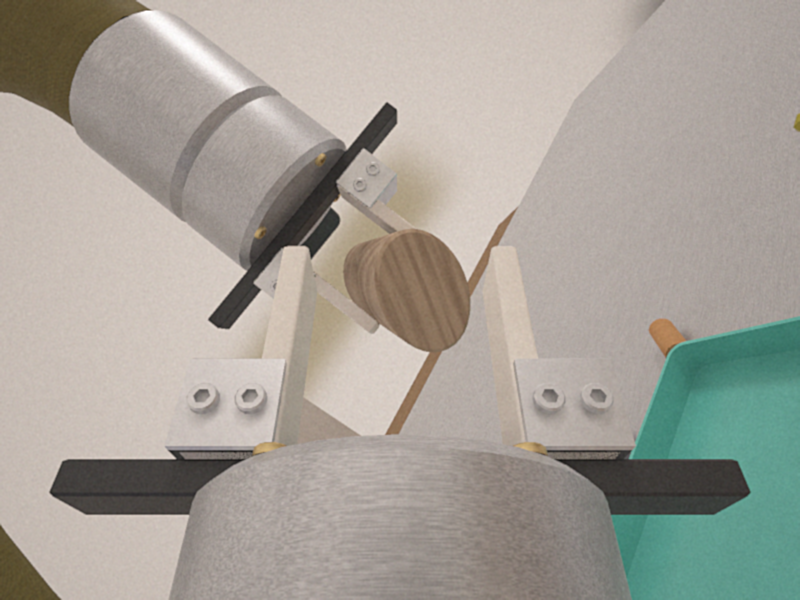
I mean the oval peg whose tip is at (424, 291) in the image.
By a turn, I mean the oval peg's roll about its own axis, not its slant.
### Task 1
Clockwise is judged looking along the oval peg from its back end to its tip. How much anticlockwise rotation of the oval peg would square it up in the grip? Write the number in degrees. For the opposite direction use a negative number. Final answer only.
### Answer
-28

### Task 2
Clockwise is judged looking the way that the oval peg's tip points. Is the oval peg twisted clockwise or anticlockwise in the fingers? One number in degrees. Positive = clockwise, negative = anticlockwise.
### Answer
-28

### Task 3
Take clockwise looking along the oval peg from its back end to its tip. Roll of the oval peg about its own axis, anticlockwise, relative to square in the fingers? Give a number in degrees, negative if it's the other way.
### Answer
28

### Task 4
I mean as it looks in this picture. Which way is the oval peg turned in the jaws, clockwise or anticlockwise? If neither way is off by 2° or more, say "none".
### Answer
Clockwise
